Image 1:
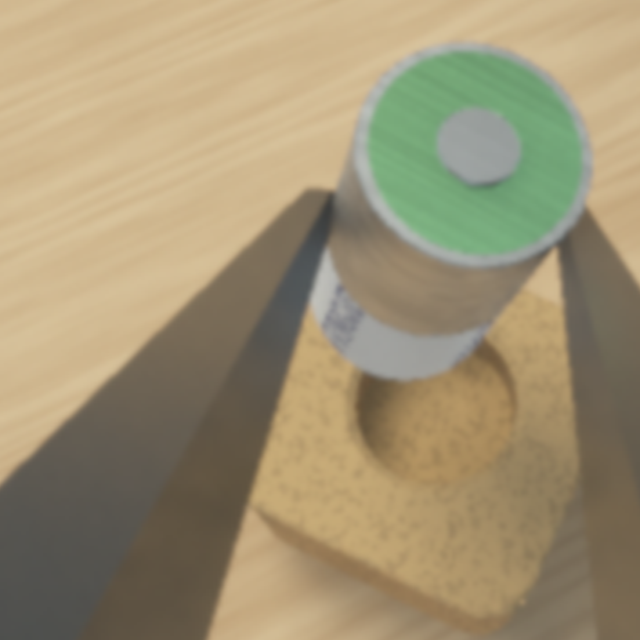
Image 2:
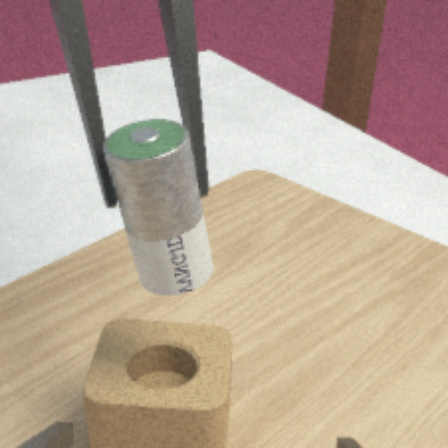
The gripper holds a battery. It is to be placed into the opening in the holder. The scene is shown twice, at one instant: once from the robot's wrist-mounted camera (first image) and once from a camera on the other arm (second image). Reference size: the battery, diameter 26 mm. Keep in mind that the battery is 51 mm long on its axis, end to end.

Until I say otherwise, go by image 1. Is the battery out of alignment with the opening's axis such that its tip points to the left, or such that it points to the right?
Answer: Left

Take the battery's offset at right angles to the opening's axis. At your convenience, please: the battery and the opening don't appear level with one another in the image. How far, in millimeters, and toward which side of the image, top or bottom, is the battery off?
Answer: Toward the top, 5.6 mm

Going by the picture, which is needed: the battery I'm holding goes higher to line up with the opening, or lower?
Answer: lower

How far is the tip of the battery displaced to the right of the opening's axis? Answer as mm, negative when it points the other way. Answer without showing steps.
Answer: -4.8
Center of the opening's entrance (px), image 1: x=436, y=399
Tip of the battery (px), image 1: x=403, y=287
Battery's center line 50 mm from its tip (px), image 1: x=477, y=149
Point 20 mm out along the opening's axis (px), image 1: x=436, y=370
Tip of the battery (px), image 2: x=176, y=273
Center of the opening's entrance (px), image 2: x=161, y=363
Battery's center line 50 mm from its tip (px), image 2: x=145, y=138
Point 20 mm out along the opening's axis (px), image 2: x=160, y=322
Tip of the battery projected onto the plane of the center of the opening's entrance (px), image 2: x=177, y=369
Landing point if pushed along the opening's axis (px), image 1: x=409, y=366
